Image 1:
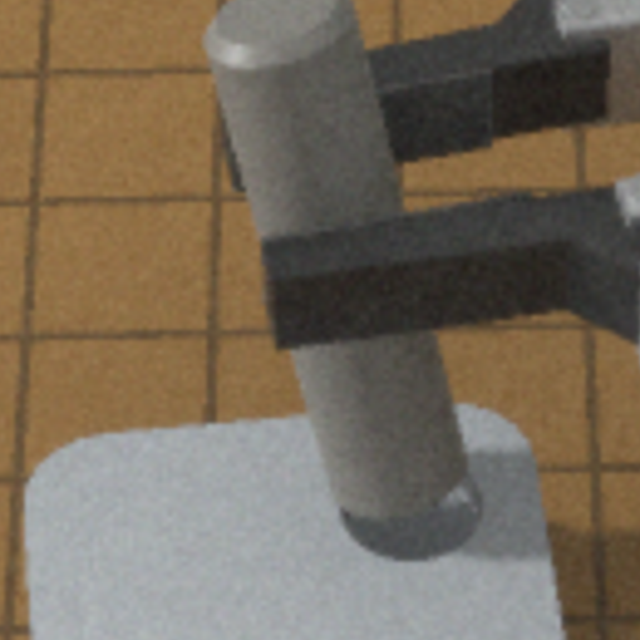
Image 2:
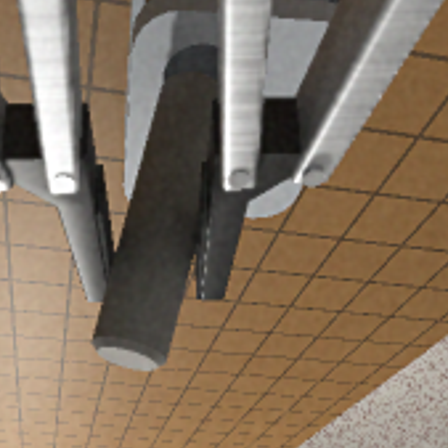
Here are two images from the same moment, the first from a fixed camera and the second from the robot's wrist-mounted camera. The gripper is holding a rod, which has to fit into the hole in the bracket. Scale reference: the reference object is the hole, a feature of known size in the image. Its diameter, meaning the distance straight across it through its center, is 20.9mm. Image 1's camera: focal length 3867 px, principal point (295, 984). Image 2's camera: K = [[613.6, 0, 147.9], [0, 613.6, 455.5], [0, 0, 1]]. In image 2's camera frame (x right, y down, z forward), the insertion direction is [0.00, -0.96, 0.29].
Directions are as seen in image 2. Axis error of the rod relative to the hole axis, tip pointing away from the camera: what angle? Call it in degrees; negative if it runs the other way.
-8
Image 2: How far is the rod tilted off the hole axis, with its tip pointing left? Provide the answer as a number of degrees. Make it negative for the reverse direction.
-15
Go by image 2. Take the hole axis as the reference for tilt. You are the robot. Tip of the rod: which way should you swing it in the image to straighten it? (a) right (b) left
b
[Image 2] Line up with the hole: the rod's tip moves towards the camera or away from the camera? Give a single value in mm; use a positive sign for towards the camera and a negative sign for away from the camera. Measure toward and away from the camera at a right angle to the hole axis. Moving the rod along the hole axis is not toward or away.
1
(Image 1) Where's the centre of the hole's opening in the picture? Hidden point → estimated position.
(411, 506)
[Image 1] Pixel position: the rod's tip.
(401, 484)
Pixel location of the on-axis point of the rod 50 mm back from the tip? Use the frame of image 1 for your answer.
(324, 194)
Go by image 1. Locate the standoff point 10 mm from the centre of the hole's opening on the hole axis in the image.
(411, 460)
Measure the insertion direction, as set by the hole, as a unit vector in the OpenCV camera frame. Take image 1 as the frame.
[0.04, 0.55, 0.83]
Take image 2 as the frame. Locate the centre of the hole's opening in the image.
(199, 78)
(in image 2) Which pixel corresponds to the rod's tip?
(197, 94)
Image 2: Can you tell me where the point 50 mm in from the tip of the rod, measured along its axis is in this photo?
(153, 259)
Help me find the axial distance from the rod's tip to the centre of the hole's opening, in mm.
4 mm
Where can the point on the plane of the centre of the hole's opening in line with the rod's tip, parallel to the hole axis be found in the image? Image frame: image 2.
(196, 83)
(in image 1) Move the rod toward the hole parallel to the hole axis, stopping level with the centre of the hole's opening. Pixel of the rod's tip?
(402, 503)
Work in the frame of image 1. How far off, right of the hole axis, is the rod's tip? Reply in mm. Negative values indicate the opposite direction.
-1
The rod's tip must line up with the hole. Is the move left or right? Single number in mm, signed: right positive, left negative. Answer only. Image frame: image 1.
1
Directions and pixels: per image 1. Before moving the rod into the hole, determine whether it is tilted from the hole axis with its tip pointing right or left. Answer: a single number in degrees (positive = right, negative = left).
11
